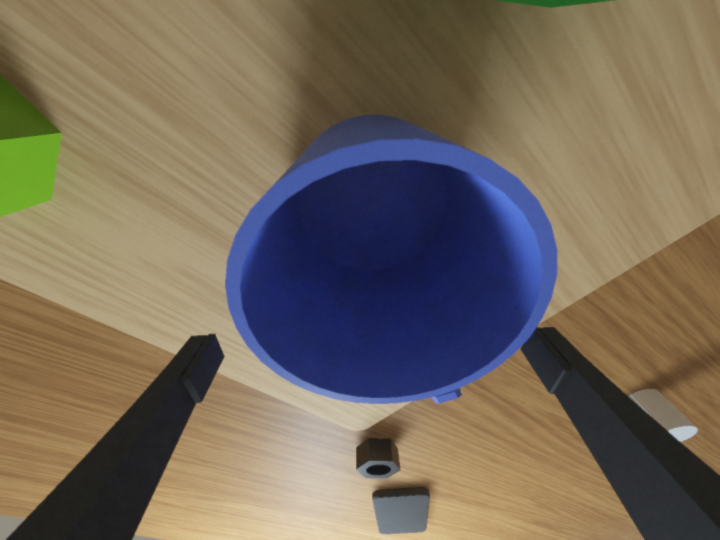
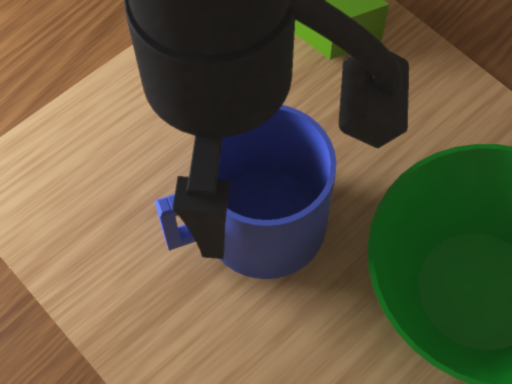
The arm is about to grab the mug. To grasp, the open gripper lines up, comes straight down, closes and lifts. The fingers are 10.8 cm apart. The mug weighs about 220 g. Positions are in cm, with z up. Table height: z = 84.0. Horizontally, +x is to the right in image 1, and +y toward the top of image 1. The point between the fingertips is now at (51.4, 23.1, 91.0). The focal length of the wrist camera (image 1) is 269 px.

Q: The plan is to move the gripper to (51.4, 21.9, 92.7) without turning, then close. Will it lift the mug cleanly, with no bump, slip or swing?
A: No.

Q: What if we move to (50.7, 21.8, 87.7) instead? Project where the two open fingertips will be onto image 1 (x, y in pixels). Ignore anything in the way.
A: (242, 310) and (464, 305)

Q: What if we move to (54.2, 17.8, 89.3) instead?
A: (317, 389) and (526, 384)
